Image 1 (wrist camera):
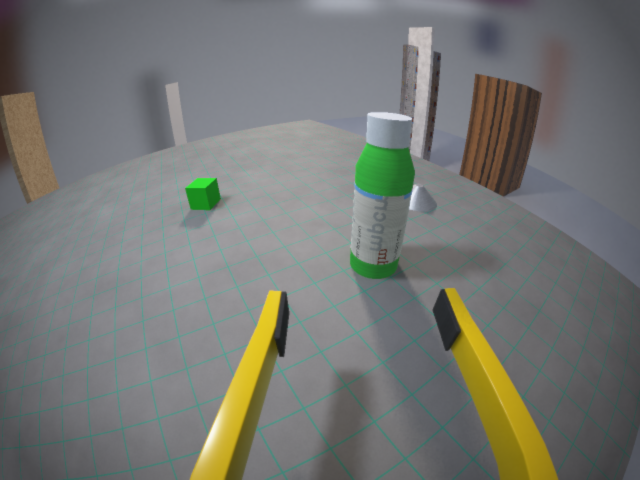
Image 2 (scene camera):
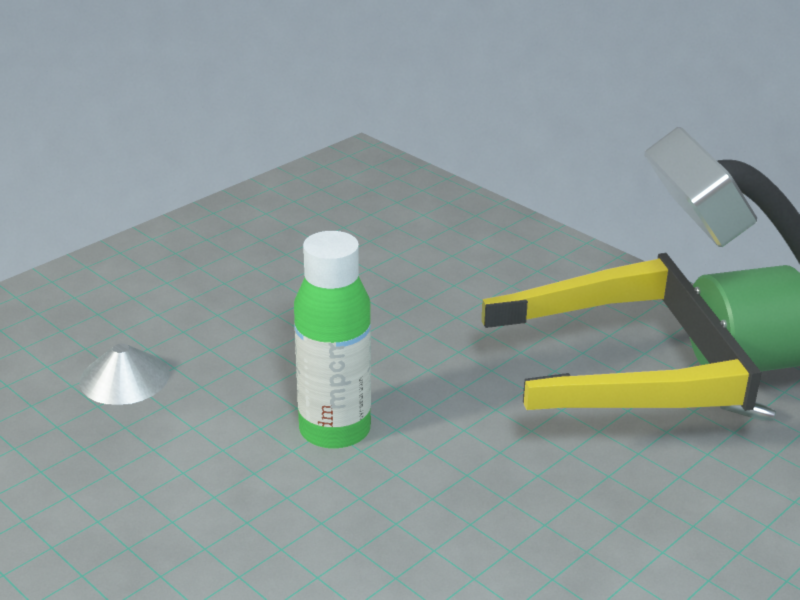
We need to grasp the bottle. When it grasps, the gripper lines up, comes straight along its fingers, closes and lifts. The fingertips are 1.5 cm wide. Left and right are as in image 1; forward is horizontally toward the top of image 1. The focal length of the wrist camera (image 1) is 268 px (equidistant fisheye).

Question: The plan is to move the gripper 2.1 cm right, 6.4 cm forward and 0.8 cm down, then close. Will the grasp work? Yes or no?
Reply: No
